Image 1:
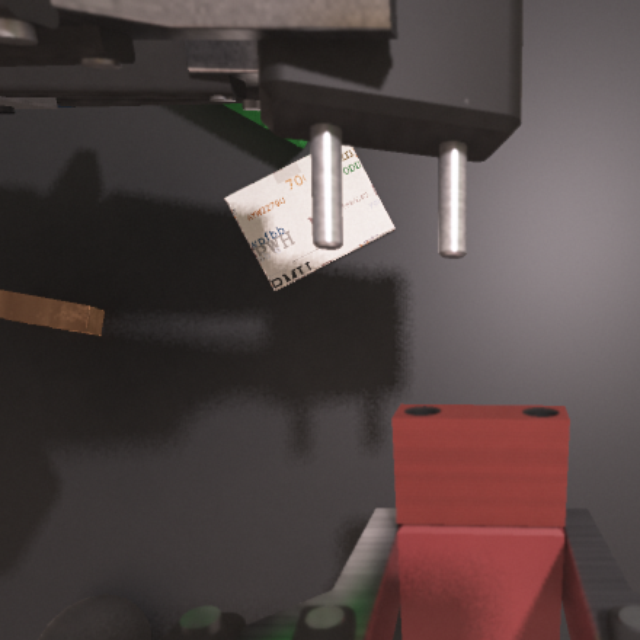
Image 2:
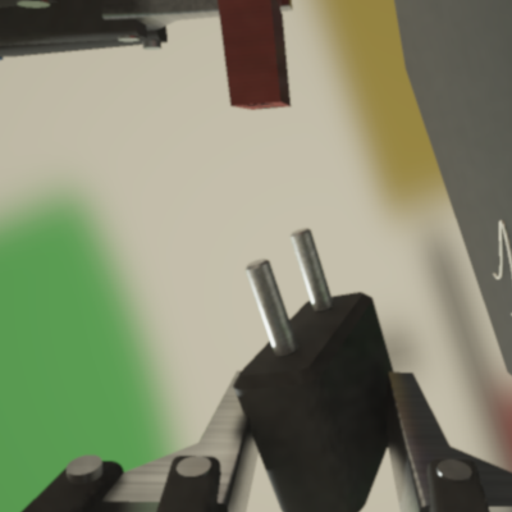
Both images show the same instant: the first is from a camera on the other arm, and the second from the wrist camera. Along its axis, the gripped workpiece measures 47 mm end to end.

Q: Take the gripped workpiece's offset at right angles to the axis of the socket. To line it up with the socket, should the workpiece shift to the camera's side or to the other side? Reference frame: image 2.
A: the other side

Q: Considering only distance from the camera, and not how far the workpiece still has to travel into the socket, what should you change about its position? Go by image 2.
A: Move it farther from the camera

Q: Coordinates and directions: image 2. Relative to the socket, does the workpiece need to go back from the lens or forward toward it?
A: Back from the lens, 14 mm.

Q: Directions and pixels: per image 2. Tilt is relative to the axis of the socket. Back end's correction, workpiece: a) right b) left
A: b
